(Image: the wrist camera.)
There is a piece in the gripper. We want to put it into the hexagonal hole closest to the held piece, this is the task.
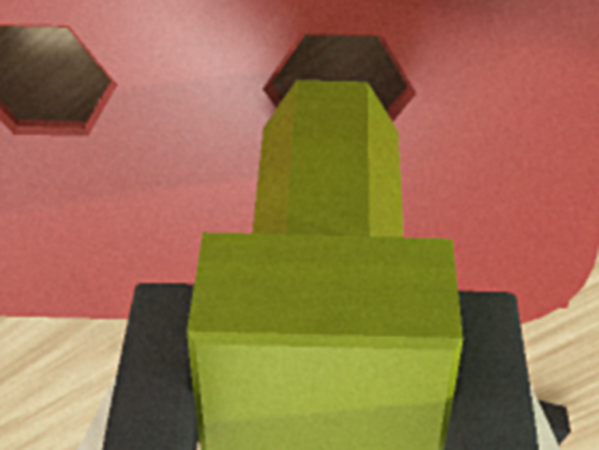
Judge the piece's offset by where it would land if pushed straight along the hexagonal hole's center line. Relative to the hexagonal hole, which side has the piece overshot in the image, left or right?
Left
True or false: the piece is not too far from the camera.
False
